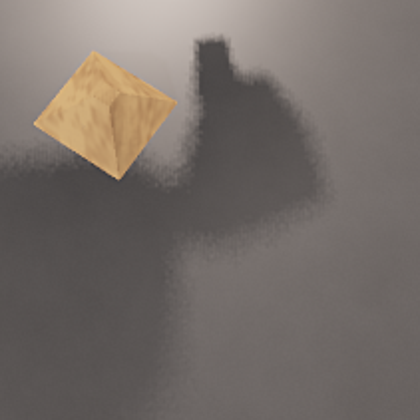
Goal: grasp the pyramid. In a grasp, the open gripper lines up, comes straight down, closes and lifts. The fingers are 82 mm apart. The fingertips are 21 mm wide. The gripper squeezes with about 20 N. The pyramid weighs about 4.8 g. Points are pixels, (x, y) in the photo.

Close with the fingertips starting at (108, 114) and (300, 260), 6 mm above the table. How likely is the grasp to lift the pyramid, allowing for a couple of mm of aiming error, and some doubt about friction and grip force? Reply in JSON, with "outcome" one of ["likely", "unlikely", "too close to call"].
{"outcome": "unlikely"}
